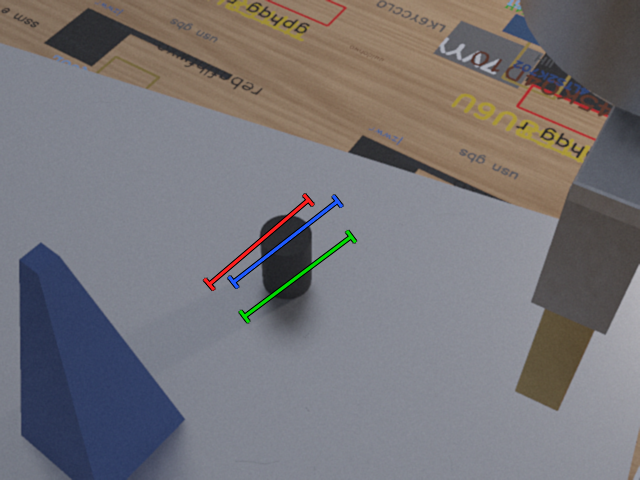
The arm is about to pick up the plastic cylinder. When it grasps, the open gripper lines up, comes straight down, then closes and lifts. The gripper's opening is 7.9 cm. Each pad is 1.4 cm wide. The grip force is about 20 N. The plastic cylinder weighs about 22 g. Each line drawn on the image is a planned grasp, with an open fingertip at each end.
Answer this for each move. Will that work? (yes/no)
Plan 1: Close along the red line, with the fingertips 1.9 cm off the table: no
